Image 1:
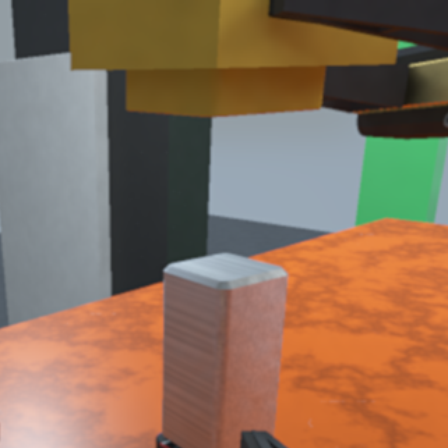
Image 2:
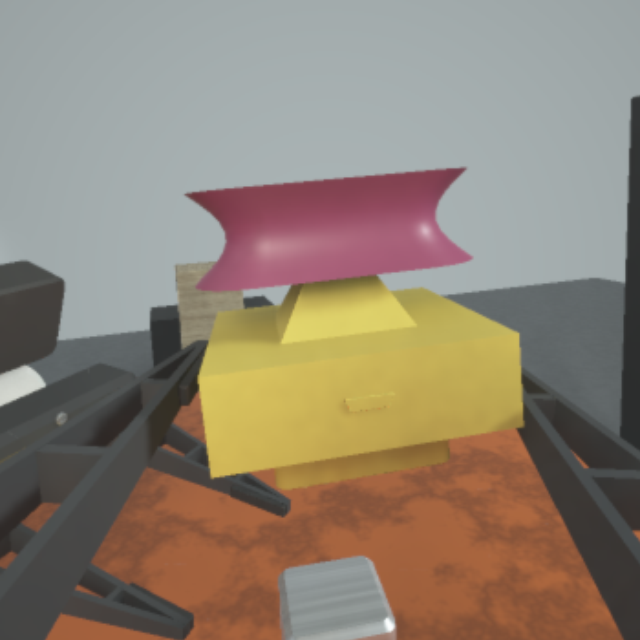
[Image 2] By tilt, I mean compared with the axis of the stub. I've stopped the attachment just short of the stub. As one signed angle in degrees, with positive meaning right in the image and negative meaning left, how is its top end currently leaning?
-3°

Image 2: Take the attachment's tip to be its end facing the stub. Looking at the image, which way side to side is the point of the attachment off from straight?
Right

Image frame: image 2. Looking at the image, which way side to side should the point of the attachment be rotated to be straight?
Left

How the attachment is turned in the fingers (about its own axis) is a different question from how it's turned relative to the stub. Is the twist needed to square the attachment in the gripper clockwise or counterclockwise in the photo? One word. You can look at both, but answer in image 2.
clockwise

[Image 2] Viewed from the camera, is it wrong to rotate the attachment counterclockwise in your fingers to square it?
Yes

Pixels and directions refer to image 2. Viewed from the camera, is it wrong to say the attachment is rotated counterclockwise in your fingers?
No

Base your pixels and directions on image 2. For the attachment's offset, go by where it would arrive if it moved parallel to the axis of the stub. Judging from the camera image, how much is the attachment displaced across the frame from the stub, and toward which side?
5.7 mm toward the right

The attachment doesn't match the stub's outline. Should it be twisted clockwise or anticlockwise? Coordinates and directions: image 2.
anticlockwise

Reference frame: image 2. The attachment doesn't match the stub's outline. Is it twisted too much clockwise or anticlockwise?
clockwise
